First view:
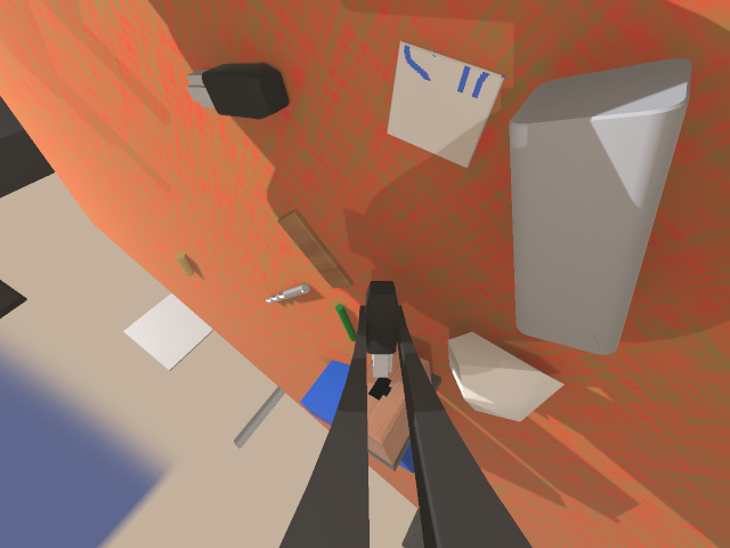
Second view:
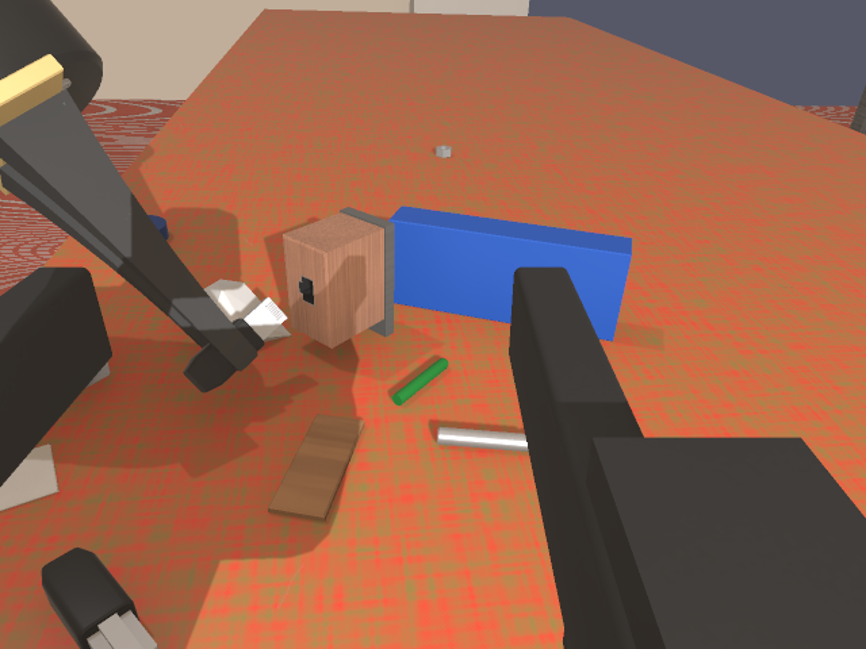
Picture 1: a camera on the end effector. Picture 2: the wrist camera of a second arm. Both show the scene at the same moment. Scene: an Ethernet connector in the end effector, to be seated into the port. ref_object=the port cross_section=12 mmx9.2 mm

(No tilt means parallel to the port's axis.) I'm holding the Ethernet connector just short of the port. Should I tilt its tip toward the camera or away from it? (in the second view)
Away from the camera.

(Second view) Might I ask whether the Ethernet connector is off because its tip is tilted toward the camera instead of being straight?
Yes

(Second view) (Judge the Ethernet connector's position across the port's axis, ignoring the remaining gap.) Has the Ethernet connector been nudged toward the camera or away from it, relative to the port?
Away from it

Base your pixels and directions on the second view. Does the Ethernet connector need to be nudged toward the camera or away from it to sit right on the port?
Toward it

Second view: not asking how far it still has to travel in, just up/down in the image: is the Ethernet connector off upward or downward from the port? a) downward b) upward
a

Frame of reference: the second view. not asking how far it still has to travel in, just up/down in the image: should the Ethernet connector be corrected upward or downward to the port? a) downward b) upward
b

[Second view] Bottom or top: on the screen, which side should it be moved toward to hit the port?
top

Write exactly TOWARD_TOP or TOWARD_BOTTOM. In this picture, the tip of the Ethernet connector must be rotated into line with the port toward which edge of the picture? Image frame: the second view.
TOWARD_BOTTOM

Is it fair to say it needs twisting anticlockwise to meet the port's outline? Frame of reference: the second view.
No

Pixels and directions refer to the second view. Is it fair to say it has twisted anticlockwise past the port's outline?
Yes
